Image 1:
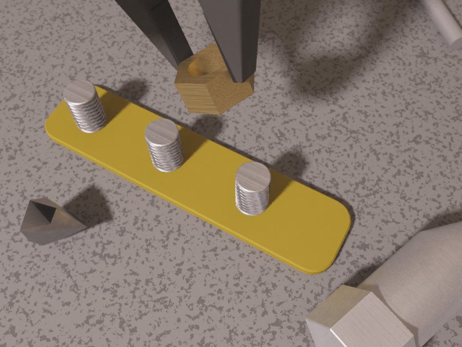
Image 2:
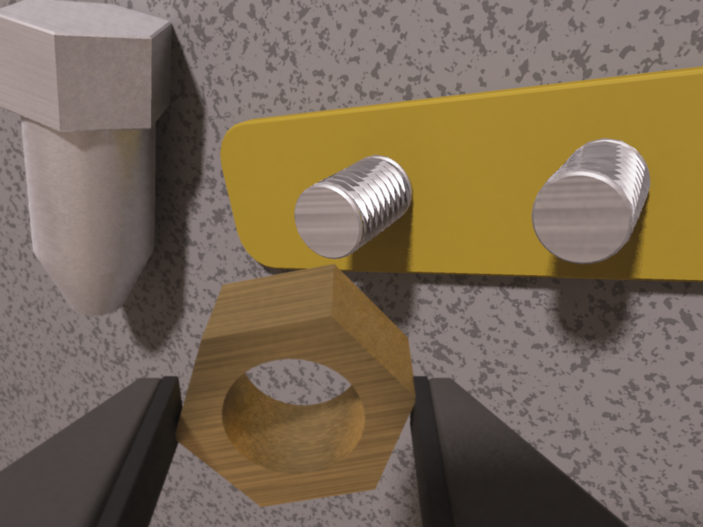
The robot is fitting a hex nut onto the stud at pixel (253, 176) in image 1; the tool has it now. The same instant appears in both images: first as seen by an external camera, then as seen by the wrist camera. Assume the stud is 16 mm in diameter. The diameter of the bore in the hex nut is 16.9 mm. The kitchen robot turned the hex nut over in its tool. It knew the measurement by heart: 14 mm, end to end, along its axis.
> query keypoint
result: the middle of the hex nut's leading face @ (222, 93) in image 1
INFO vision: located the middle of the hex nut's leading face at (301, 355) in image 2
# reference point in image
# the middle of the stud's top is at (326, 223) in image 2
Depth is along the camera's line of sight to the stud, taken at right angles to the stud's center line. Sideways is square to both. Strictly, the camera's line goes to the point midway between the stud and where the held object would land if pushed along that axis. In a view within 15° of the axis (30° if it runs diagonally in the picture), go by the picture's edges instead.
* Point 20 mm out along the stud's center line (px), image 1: (254, 151)
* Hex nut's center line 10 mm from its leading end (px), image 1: (212, 70)
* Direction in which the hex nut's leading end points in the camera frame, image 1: [0.36, 0.71, 0.60]
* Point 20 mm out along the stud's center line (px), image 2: (266, 260)
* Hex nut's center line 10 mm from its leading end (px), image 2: (295, 400)
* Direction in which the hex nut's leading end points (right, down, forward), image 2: [0.00, -0.43, 0.90]
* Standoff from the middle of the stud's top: 38.6 mm
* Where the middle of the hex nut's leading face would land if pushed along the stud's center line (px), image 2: (414, 255)
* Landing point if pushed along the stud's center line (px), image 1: (224, 147)
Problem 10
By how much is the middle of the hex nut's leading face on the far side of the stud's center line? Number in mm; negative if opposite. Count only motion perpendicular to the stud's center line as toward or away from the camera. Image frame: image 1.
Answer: +14.4
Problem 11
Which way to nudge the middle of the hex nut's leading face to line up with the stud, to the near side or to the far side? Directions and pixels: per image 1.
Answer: Near side
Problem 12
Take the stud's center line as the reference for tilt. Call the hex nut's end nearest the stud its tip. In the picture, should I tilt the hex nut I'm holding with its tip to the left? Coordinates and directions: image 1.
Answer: Yes
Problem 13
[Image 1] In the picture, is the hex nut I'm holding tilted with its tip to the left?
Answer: No
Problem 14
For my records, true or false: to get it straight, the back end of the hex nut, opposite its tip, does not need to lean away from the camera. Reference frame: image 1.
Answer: True
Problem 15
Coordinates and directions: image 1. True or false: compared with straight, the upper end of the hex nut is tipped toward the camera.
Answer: False
